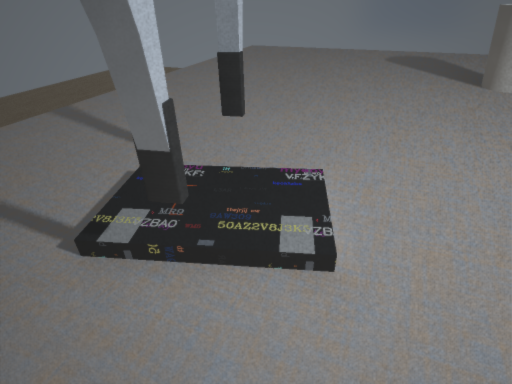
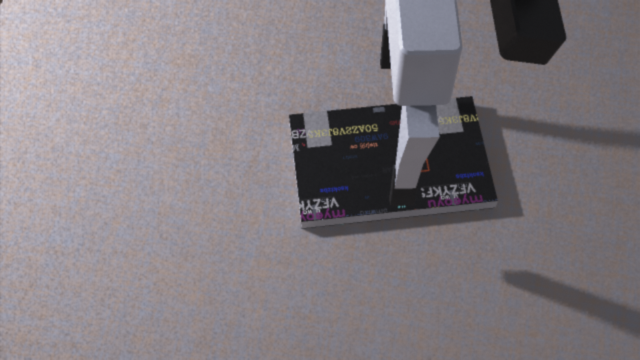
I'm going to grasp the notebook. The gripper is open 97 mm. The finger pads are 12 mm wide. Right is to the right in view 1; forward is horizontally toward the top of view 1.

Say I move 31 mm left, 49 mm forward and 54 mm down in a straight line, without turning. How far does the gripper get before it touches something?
About 51 mm
